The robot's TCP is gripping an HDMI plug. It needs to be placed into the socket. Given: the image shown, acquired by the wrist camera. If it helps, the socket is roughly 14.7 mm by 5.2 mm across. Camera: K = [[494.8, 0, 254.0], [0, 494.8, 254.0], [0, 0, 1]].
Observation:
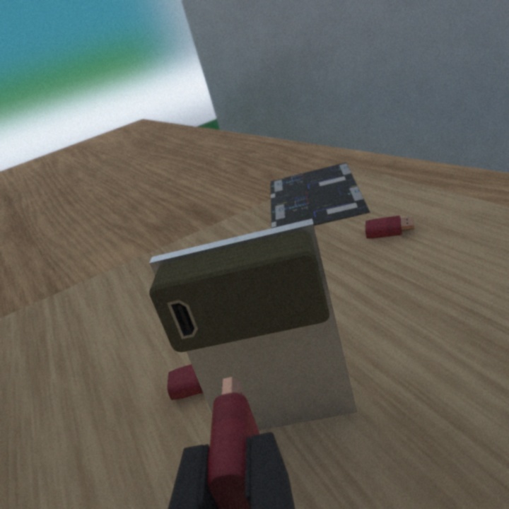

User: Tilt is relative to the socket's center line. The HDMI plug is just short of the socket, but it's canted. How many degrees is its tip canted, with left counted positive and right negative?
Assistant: +2°
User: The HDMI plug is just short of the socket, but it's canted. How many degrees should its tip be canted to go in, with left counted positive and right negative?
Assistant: -2°
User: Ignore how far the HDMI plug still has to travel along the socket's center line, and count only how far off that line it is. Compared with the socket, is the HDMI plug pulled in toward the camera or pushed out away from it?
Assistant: Pulled in
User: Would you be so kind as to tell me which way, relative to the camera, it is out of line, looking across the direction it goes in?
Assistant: Toward the camera
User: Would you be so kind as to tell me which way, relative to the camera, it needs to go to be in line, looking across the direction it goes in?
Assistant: Away from the camera
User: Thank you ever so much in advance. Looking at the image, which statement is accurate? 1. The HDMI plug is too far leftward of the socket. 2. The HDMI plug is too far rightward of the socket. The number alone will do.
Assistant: 2
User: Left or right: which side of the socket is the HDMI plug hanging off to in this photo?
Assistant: right
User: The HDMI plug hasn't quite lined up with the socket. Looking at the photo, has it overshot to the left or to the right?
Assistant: It has overshot to the right.
